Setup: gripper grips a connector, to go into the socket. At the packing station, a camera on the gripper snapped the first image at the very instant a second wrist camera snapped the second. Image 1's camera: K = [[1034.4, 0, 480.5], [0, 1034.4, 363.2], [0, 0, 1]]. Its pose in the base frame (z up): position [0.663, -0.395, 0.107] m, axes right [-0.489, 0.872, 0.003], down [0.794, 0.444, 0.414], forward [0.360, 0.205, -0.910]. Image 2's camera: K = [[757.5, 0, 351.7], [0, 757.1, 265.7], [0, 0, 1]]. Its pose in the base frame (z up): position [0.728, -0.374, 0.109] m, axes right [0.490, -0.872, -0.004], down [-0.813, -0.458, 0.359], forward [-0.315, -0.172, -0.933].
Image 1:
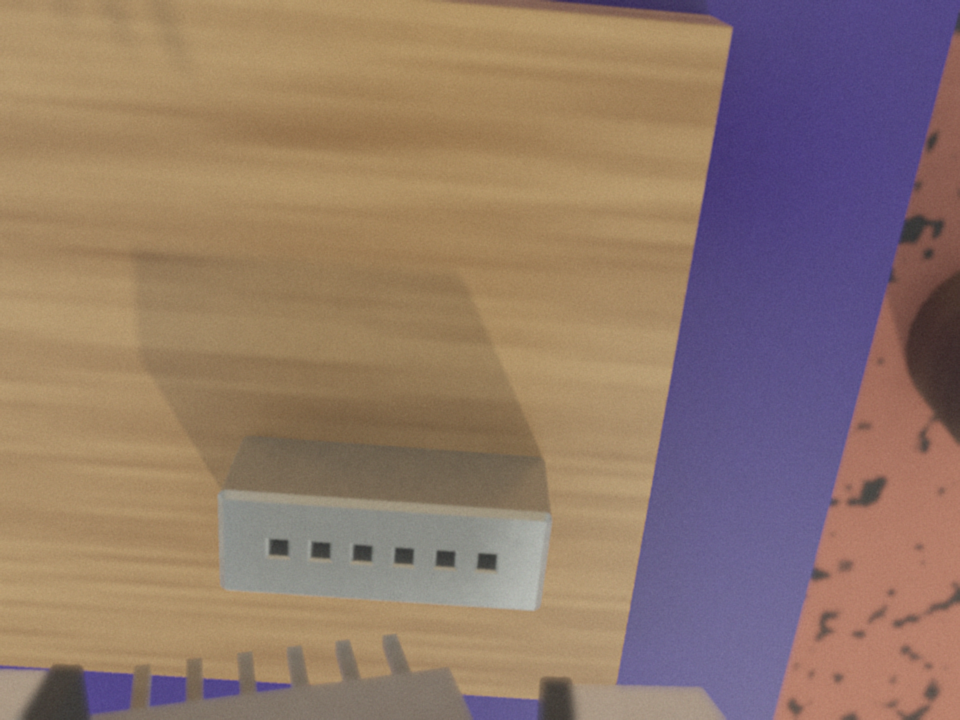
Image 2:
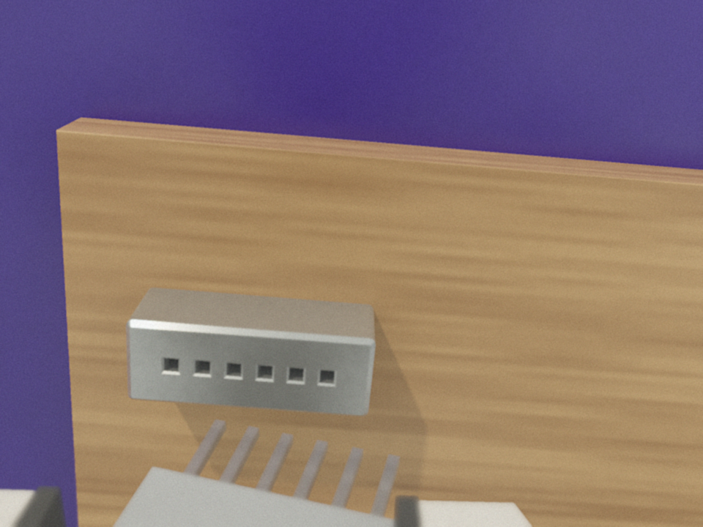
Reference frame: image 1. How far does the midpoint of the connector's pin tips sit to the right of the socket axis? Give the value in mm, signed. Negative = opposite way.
-5.1
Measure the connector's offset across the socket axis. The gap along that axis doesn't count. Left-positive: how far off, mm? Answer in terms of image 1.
5.1 mm
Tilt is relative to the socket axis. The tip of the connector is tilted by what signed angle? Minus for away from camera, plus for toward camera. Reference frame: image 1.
-14°
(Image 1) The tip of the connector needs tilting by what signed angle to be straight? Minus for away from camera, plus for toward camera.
+14°
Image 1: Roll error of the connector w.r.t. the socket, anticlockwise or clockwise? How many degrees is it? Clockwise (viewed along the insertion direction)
anticlockwise, 3°
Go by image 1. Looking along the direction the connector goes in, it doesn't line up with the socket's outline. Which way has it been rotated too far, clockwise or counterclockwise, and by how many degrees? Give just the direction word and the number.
counterclockwise 3
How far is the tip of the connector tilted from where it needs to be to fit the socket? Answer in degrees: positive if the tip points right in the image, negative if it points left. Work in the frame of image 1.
-12°
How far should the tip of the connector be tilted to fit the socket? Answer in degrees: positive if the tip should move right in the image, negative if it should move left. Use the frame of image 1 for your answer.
+12°
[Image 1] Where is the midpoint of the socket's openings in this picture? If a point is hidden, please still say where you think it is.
[383, 556]
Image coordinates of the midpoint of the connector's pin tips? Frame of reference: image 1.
[269, 655]
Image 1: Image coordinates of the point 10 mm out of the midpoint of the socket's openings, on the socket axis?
[367, 668]
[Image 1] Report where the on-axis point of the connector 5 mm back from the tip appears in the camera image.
[277, 707]
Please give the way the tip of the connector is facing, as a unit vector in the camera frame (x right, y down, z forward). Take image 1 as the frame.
[-0.26, -0.23, 0.94]
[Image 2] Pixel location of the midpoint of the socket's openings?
[249, 372]
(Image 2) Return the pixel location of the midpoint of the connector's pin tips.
[305, 441]
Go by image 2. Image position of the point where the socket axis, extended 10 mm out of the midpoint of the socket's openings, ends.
[230, 442]
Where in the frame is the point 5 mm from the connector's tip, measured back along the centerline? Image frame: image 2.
[281, 495]
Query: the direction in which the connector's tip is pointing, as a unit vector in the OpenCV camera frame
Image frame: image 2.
[0.26, -0.51, 0.82]
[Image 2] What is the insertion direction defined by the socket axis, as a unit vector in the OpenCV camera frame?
[0.00, -0.36, 0.93]
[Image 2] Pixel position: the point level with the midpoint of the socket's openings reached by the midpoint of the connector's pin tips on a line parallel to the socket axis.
[312, 375]
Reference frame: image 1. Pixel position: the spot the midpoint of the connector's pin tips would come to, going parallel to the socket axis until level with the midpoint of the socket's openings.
[298, 552]
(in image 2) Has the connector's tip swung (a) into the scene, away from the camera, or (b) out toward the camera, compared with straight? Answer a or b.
b
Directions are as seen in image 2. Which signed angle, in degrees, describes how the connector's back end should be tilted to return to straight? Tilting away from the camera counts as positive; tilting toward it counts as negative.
-14°
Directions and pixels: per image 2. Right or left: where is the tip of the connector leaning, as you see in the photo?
right
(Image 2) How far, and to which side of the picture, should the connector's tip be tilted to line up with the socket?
13° to the left
